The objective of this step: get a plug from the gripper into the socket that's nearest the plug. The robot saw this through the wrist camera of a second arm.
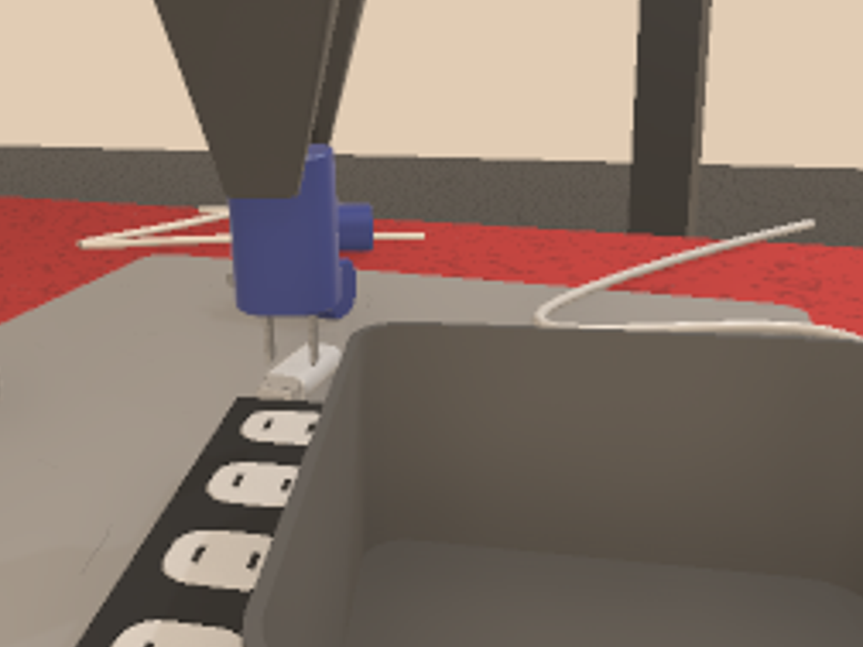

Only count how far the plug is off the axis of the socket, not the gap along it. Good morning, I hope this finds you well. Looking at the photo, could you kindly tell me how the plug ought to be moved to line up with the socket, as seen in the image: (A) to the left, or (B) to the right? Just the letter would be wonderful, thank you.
A
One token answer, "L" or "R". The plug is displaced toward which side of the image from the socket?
R
